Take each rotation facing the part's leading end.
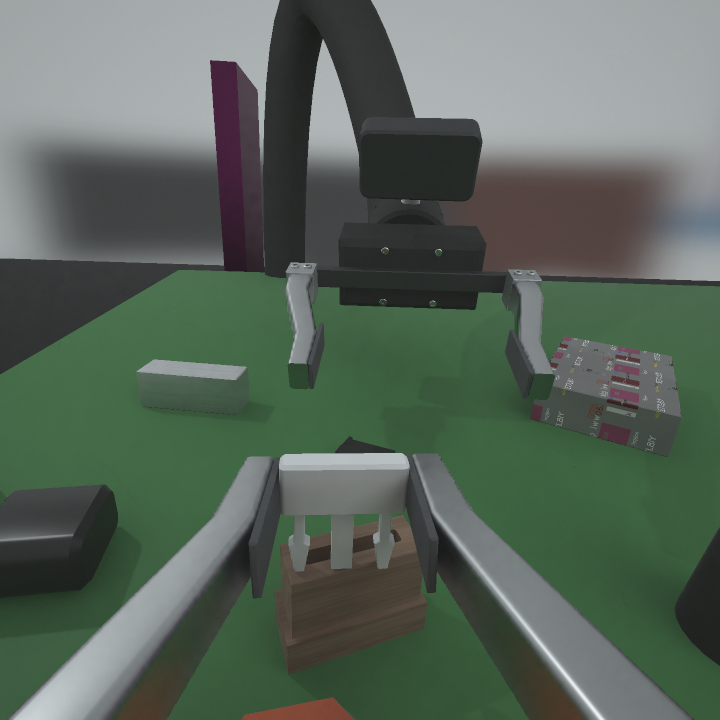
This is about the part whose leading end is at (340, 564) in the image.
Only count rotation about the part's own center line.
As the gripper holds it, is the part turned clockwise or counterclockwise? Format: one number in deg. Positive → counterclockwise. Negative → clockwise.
-2

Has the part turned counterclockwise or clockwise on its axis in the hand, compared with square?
clockwise
